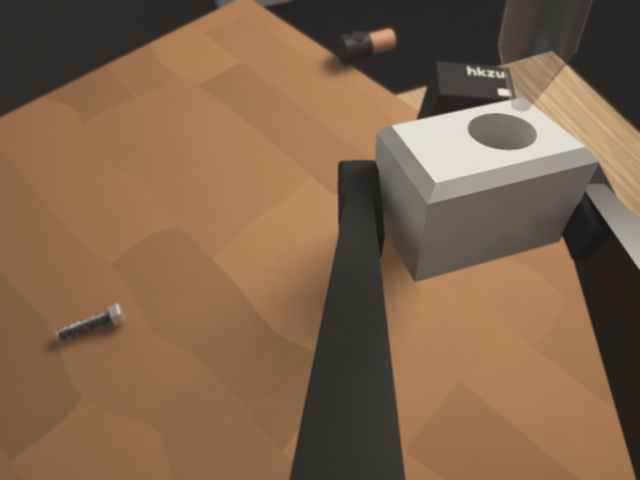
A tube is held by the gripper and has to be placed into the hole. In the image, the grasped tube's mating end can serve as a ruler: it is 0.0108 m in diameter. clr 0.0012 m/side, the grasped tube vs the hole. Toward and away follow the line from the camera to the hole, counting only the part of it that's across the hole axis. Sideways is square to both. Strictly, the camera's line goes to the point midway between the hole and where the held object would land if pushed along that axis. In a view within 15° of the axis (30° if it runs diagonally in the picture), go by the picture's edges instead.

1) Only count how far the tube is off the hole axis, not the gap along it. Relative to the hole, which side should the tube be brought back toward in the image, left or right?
Left
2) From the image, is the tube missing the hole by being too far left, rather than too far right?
No
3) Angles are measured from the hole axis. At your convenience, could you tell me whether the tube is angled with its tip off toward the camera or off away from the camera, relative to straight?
Toward
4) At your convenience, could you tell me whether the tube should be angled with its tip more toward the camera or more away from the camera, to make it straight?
Away
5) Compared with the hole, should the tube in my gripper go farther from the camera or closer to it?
It should go farther from the camera.
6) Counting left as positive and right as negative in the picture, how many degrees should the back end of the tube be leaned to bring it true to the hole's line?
-2.4°
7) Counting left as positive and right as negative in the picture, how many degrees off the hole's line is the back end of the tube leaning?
2.4°
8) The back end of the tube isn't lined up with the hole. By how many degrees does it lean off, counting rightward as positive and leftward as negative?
-2.4°
